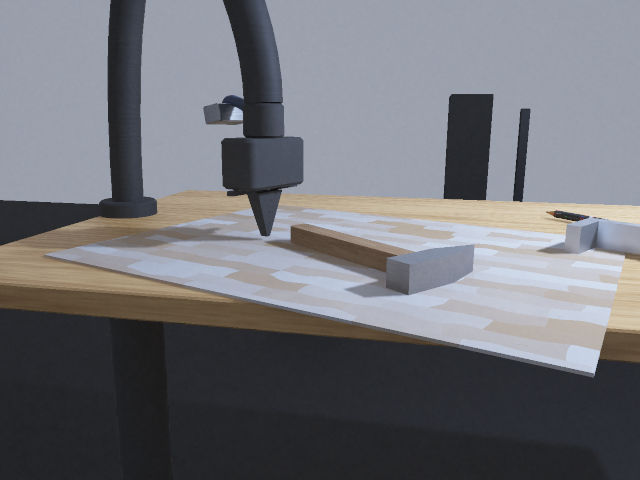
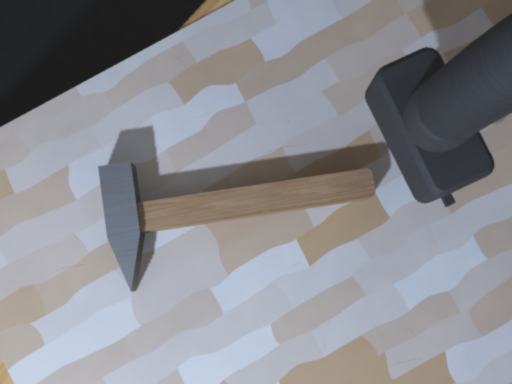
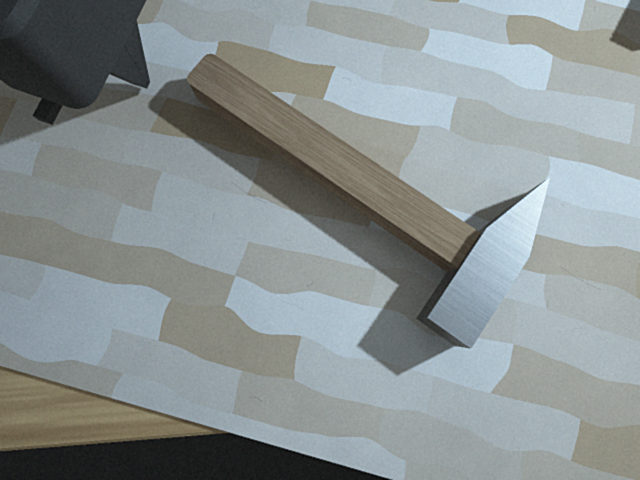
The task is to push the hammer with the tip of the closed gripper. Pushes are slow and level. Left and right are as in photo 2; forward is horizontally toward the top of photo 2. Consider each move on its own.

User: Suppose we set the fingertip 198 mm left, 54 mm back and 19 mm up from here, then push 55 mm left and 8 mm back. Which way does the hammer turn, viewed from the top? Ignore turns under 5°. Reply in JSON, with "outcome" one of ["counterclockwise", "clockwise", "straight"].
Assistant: {"outcome": "straight"}

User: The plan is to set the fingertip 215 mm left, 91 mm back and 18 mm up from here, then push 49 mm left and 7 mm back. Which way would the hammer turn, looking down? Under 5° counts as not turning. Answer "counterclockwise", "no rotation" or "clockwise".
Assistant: clockwise

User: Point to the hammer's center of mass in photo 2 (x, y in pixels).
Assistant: [138, 214]

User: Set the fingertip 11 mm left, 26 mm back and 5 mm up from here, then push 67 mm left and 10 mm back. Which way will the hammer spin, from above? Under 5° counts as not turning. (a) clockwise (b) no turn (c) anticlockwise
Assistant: b

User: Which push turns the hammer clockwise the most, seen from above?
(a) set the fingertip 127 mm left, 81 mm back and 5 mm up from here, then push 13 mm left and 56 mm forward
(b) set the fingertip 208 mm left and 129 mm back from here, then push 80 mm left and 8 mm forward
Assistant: (b)

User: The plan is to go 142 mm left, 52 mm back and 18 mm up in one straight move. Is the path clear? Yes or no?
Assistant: No

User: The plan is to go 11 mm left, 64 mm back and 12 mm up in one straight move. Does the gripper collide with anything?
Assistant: No.
